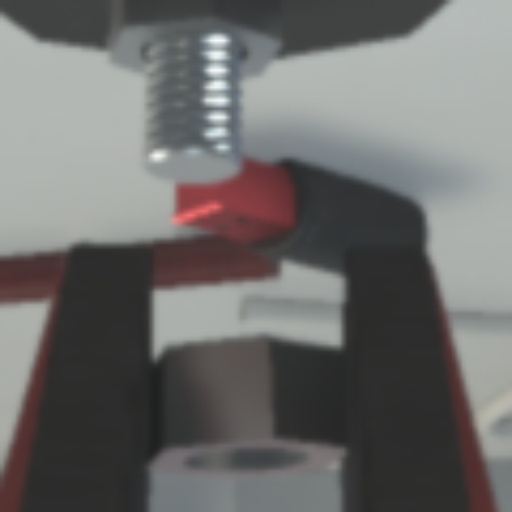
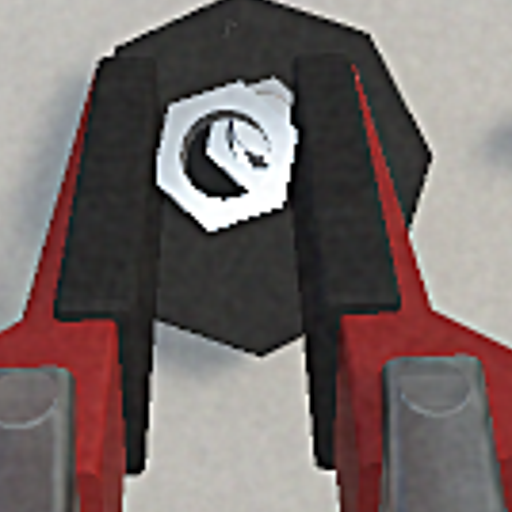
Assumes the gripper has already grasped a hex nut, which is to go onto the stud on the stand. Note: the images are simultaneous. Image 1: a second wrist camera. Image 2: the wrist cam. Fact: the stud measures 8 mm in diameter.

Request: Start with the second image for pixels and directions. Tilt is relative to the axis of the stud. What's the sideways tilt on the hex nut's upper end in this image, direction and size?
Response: Left, 2°

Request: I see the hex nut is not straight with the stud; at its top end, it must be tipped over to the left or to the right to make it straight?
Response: It must be tipped to the right.

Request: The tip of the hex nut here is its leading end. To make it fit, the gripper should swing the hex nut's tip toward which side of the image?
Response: Left

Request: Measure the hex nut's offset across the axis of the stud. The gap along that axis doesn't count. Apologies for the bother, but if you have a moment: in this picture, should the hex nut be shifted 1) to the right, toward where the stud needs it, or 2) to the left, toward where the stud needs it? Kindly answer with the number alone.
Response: 1

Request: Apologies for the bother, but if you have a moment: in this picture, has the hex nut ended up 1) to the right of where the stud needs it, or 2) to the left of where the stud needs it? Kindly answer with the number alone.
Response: 2

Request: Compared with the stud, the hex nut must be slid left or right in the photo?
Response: Right

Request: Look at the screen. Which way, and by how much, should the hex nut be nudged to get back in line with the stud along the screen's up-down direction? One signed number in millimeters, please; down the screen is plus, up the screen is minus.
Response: -5.9 mm

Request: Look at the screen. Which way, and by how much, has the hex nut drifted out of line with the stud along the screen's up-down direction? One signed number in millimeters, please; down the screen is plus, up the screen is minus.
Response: +5.9 mm
